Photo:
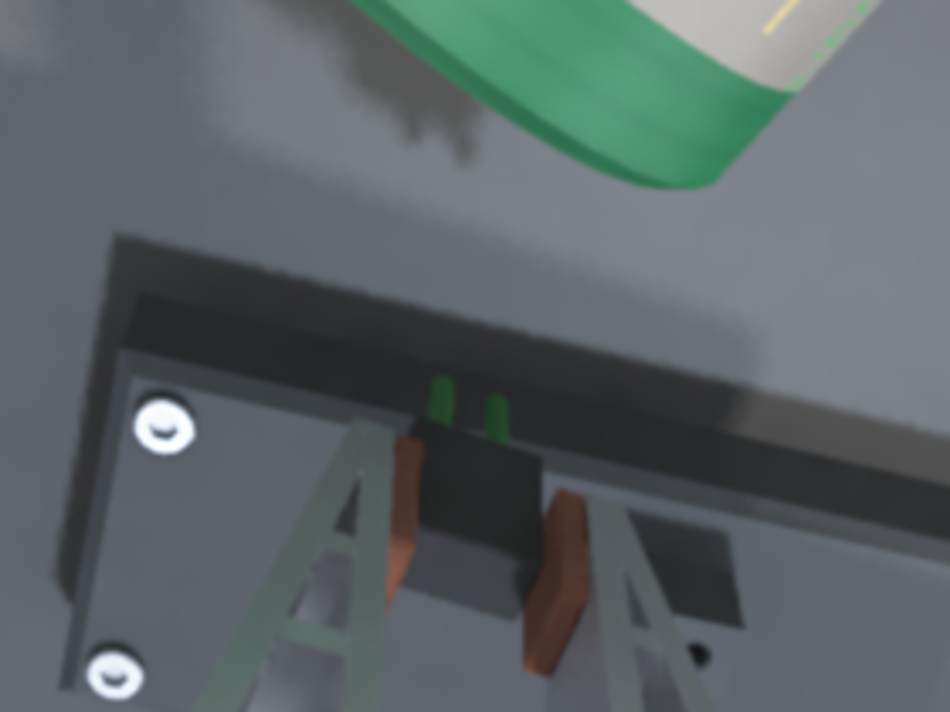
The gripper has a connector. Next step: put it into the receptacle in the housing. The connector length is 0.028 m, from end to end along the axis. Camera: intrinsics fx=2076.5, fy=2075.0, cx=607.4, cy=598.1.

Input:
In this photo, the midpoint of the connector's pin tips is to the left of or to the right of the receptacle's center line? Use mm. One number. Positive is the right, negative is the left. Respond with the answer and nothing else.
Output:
-16.9
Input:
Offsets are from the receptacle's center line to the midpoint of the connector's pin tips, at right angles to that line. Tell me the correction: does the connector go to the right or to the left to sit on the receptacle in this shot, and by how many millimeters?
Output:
To the right, 16.9 millimeters
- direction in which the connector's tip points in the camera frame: [-0.04, -0.57, 0.82]
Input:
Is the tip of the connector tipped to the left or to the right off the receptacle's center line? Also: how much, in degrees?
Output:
0.6 degrees right
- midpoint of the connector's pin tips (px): (469, 395)
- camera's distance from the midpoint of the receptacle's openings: 20.0 cm
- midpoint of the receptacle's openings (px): (669, 651)
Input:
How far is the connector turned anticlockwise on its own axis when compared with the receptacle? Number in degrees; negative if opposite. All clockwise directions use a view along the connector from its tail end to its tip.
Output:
-6.2
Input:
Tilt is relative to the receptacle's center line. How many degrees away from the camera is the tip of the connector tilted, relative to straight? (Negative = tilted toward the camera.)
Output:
-3.2°
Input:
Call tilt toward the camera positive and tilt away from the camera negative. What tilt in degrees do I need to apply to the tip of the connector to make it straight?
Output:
-3.2°
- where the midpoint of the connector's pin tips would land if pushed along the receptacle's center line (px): (469, 387)
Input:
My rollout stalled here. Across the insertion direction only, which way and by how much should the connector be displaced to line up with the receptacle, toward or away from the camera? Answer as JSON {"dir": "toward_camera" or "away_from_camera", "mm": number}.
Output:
{"dir": "away_from_camera", "mm": 29.4}
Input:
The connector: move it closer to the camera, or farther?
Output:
Farther
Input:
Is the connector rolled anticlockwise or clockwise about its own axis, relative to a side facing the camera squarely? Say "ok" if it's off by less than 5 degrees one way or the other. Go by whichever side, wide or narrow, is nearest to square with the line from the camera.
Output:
clockwise
